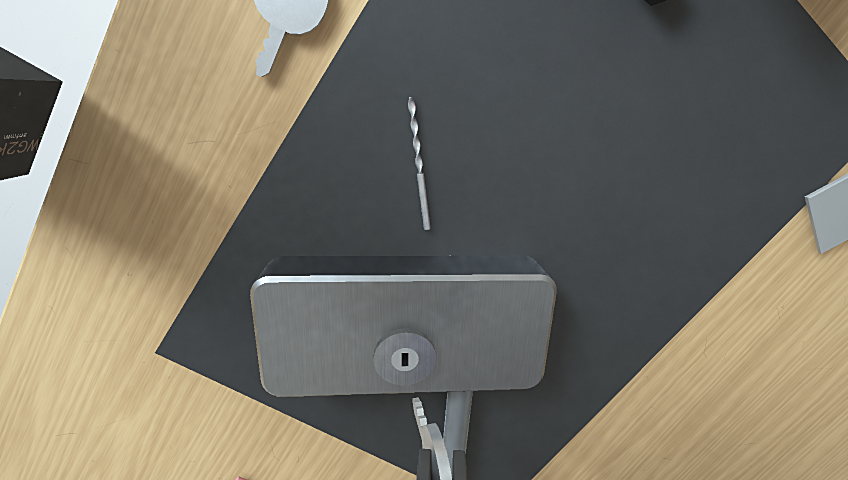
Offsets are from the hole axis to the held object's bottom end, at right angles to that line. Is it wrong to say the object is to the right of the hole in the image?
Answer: No

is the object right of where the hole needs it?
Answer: yes

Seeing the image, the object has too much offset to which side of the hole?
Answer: The right

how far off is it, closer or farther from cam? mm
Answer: farther, 1.9 mm

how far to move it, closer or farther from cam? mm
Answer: closer, 1.9 mm

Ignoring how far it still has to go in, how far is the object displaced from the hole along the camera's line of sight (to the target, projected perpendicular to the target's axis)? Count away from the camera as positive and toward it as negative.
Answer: +1.9 mm

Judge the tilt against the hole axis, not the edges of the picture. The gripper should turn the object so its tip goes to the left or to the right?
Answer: So the tip goes to the right.

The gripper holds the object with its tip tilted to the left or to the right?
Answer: The tip is tilted to the left.
